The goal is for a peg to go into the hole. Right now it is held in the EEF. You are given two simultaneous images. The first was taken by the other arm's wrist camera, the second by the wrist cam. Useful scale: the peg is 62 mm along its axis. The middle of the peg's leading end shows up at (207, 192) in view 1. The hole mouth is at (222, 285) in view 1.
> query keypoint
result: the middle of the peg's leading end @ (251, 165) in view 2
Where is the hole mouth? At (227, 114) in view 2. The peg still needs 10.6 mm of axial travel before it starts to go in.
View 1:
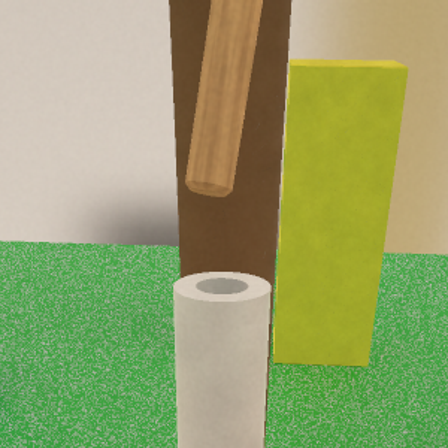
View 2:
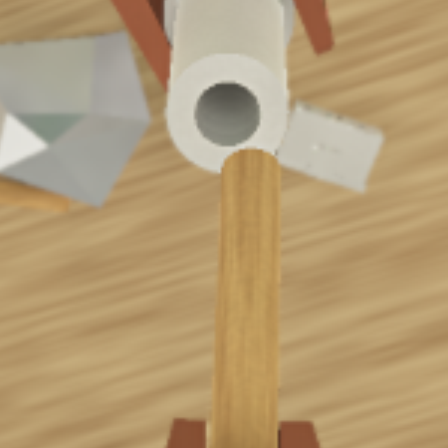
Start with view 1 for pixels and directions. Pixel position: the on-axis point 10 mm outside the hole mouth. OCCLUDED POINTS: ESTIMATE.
(222, 201)
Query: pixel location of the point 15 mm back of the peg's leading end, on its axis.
(229, 52)
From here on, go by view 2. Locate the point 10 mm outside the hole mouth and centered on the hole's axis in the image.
(227, 153)
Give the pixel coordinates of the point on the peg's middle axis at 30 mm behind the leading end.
(244, 419)
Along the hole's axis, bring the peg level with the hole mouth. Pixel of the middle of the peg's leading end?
(250, 123)
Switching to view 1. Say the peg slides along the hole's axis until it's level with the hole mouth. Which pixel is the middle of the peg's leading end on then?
(208, 281)
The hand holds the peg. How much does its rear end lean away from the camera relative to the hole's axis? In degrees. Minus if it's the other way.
19
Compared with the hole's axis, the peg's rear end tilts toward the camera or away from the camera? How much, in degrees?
Away, 19 degrees
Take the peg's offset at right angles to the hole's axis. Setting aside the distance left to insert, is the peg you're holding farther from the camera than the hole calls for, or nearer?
Farther
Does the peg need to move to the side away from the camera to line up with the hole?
No
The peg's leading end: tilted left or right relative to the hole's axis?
Left
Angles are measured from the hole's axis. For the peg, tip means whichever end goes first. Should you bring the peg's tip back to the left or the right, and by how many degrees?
The right, 9°
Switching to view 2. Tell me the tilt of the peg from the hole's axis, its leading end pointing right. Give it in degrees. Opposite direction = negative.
1
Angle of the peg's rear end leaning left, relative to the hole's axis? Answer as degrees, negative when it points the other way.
1
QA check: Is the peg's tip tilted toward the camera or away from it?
The tip is tilted 21° toward the camera.
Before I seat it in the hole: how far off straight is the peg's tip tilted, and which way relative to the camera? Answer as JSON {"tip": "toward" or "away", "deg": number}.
{"tip": "toward", "deg": 21}
